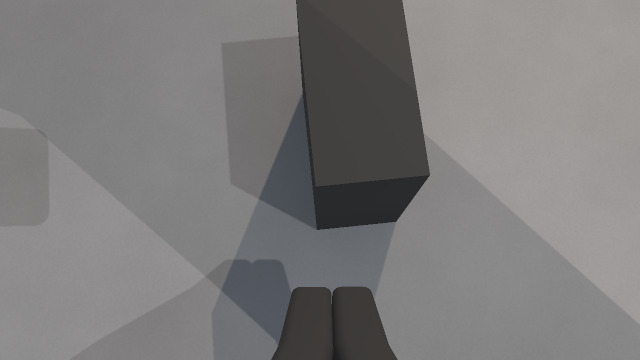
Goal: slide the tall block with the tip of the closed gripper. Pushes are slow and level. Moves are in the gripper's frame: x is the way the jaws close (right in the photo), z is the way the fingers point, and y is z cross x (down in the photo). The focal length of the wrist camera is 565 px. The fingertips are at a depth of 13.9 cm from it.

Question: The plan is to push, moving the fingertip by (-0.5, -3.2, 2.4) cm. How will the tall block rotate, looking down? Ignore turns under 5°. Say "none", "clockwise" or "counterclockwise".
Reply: clockwise
